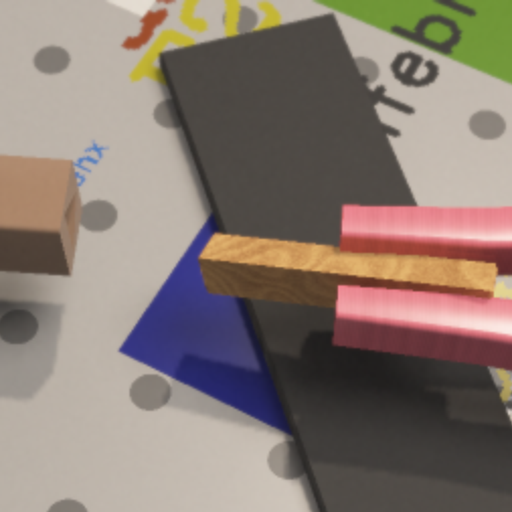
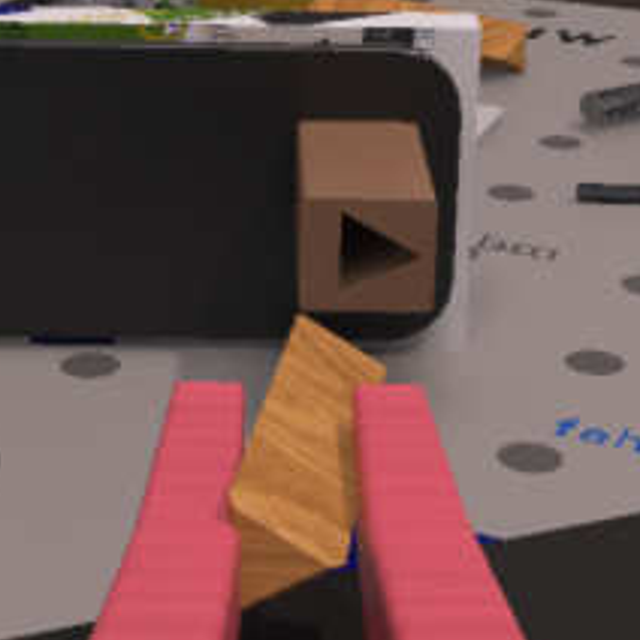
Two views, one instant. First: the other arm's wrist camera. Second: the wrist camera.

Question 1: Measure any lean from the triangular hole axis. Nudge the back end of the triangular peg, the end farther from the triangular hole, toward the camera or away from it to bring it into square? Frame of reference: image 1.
Away from it

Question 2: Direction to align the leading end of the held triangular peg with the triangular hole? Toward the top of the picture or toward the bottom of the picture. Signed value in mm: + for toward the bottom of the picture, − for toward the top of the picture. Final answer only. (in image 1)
-6

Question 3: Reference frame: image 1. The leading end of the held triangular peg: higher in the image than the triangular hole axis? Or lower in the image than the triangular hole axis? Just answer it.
Lower

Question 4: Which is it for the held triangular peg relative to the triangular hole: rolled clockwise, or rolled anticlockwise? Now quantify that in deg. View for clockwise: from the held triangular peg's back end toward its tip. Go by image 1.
0°

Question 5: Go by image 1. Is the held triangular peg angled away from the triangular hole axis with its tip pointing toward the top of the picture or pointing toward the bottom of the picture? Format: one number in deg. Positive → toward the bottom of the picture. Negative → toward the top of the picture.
-2

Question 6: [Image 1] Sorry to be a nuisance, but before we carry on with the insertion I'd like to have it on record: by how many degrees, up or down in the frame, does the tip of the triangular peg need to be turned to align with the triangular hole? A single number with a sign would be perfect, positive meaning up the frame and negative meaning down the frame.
-2°
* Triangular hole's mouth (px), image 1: x=71, y=219
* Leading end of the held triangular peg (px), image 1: x=204, y=261
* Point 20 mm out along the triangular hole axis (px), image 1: x=181, y=226
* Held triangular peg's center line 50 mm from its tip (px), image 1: x=480, y=292
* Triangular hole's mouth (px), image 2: x=367, y=255
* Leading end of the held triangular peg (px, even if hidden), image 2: x=327, y=362
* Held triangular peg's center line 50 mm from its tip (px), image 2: x=269, y=550
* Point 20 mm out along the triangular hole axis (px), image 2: x=376, y=324
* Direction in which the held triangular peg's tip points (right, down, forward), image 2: [0.13, -0.19, 0.97]
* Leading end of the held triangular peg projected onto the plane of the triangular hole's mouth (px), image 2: x=321, y=274
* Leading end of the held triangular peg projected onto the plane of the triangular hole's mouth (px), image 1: x=69, y=251

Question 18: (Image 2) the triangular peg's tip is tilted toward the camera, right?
no

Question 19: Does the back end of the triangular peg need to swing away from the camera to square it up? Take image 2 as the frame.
Yes
